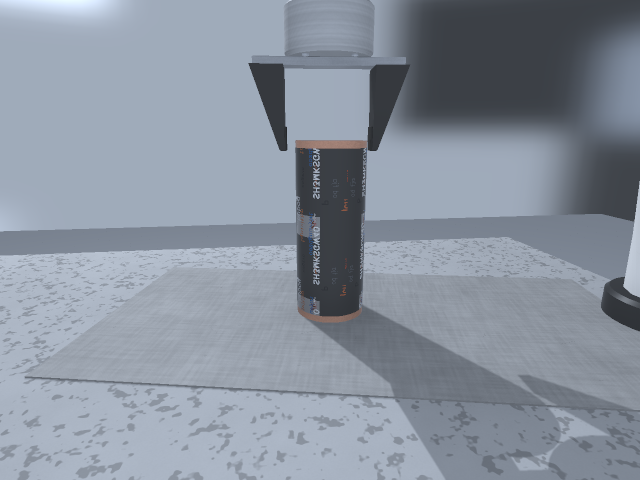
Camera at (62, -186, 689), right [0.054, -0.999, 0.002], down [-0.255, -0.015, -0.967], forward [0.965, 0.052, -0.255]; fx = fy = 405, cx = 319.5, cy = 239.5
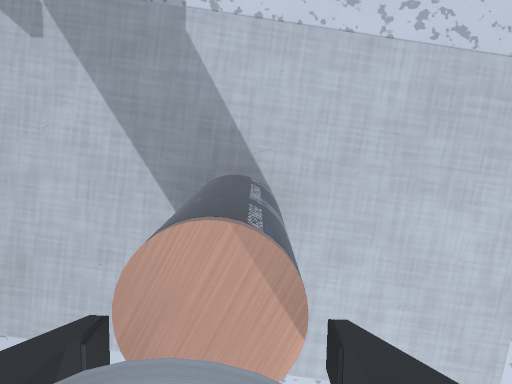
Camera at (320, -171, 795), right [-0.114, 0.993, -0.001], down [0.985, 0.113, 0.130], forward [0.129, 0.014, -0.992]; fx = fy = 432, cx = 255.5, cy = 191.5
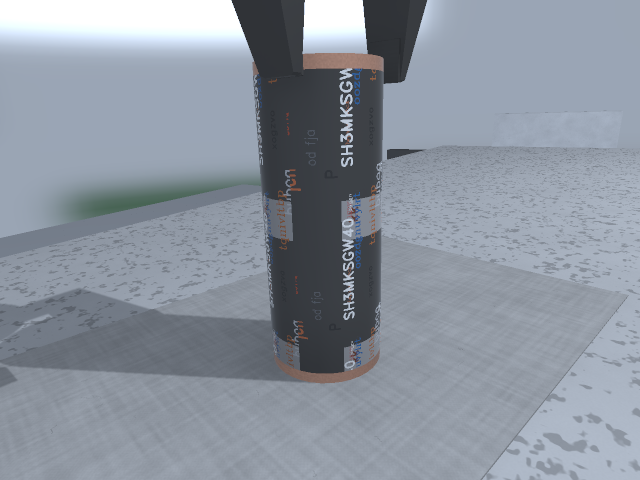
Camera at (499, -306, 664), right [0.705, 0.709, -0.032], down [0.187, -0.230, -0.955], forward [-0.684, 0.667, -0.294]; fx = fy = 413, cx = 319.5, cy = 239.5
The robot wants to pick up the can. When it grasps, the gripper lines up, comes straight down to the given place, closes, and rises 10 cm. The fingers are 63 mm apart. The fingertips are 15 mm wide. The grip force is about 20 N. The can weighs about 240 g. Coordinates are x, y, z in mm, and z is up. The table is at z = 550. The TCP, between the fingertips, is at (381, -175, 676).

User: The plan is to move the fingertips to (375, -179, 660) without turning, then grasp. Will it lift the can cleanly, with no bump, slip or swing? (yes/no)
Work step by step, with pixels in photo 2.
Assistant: Open fingertips: (115, 300) and (309, 303)
Their height above the table: 110 mm
Way in: clear.
The fingers overlap it by 24 mm from their tips.
Width at the pads: 52 mm
Once gripped, the pads press on it head-on.
Weight: about 240 g
Center of mass: (227, 250), 6 mm horizontally from the middle of where it's gripped
The pads can hold that.
Answer: yes

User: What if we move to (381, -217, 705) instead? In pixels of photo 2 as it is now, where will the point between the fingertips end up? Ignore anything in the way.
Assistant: (20, 382)

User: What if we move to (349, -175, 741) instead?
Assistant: (200, 347)

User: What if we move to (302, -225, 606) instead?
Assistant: (136, 78)

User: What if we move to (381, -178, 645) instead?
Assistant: (216, 299)
